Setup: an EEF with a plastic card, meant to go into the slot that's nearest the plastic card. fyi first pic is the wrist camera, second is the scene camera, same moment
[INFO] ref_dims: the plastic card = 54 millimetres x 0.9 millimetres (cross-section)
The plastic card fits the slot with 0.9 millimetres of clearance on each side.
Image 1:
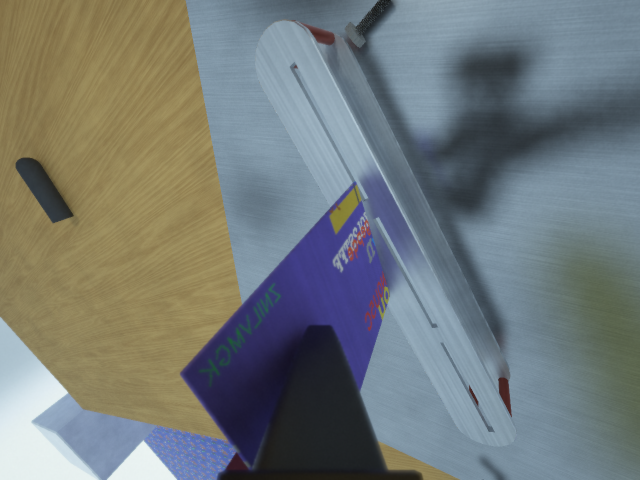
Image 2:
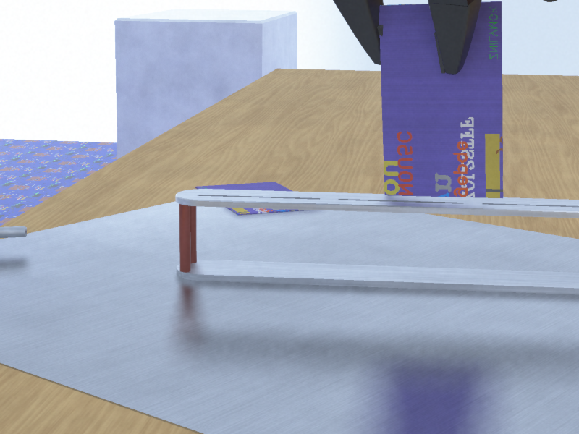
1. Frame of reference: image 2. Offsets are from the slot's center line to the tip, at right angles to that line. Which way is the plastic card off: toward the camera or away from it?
Away from the camera, 5.8 mm.
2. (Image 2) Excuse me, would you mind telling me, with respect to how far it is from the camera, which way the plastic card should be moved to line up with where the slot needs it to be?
Nearer the camera
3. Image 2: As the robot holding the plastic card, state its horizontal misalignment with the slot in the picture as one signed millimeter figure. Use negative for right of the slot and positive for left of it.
-18.8 mm
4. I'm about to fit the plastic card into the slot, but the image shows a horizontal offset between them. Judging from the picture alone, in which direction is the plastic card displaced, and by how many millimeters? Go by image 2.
Right, 18.8 mm.
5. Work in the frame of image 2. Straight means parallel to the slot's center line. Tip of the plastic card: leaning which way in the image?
Right
